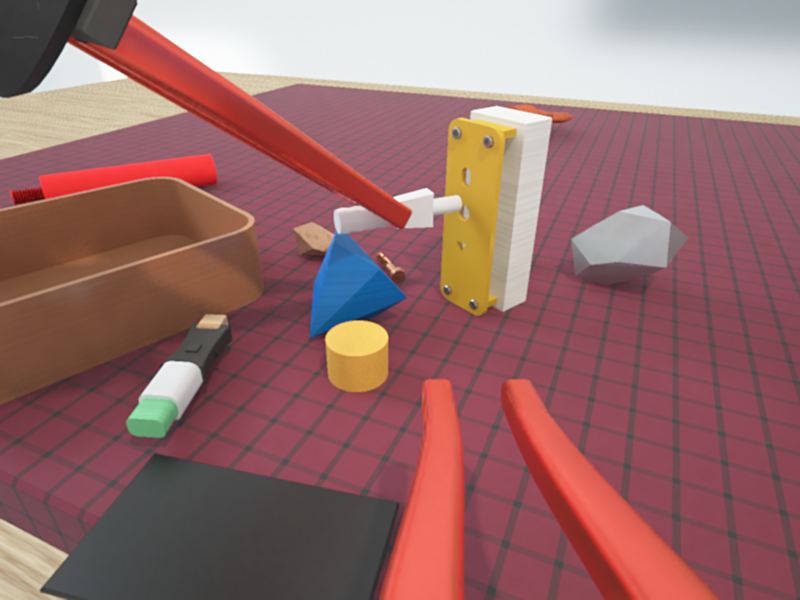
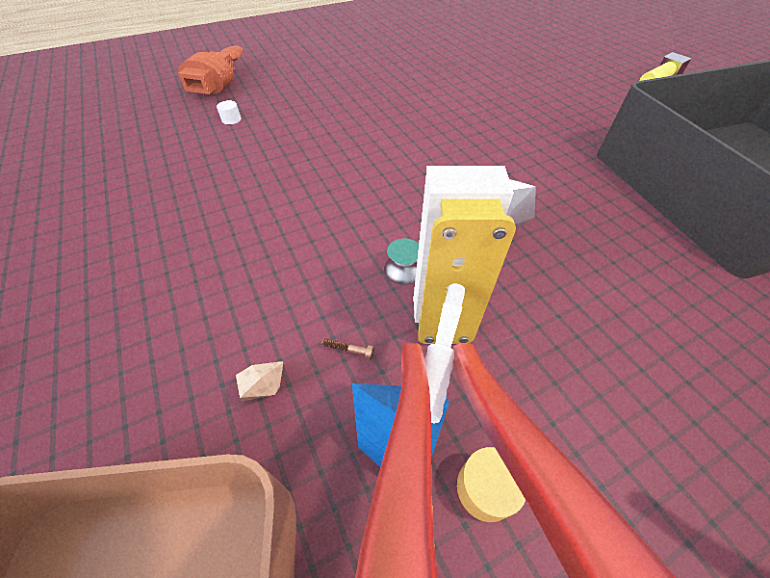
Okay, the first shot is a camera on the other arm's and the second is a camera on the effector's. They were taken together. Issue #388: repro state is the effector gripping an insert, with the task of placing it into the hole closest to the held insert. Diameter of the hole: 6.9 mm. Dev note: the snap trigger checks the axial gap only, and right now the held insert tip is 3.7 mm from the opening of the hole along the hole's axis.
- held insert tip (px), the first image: (458,203)
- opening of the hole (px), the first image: (463,212)
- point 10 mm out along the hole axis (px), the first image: (446,218)
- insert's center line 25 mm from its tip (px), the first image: (403,211)
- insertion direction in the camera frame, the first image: [0.77, -0.32, 0.55]
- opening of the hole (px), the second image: (453,289)
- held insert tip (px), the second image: (456,288)
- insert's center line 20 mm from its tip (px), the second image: (446,330)
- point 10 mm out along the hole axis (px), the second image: (455,309)
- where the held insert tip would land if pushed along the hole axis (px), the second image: (455,281)
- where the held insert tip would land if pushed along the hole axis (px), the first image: (464,201)

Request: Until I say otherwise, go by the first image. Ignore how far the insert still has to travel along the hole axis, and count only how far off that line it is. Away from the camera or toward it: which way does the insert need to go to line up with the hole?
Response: away

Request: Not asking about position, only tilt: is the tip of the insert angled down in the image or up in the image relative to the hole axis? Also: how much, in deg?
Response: 7° down

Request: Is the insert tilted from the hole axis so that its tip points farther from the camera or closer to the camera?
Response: closer

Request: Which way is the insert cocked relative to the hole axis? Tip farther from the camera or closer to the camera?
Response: closer
